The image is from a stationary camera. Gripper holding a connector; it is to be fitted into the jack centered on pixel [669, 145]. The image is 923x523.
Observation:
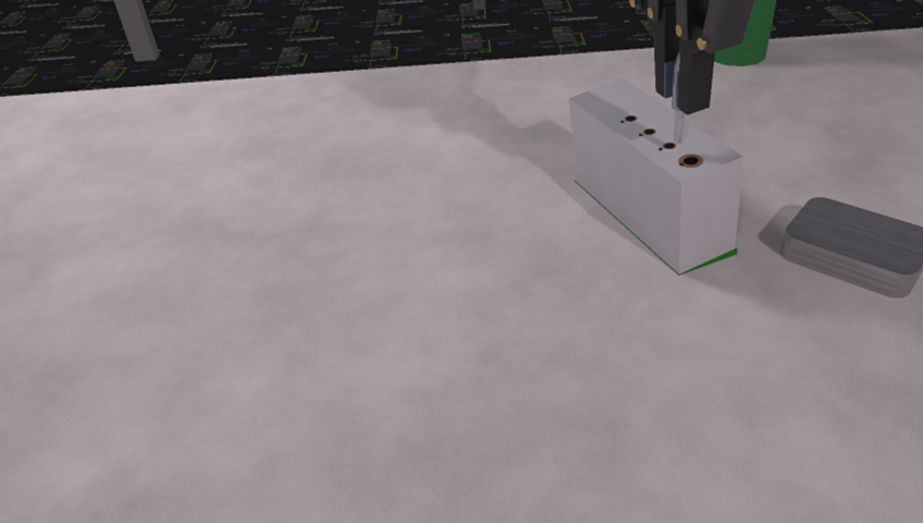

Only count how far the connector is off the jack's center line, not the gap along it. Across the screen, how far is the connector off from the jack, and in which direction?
3.7 mm to the right
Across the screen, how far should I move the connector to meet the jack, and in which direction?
3.7 mm to the left
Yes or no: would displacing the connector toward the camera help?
No
